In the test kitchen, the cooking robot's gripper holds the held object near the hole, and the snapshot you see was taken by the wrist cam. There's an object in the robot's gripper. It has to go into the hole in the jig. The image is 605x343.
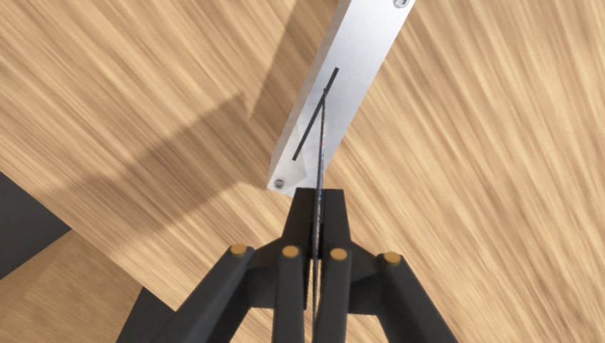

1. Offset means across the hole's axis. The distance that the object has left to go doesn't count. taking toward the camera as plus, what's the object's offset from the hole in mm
-5.4 mm

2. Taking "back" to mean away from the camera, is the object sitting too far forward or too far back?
too far back

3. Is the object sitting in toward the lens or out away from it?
out

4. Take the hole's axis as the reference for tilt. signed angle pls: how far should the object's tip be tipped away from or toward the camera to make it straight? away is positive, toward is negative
+10°

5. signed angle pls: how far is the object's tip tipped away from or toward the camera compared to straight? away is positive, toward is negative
-10°

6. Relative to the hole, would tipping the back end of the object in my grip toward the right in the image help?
Yes

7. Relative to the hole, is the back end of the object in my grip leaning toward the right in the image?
No

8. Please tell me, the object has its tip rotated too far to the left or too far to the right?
Too far to the right.

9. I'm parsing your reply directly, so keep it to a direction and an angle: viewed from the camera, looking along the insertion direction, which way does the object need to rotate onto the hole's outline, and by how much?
clockwise 24°

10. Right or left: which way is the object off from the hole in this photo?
It's off to the right.
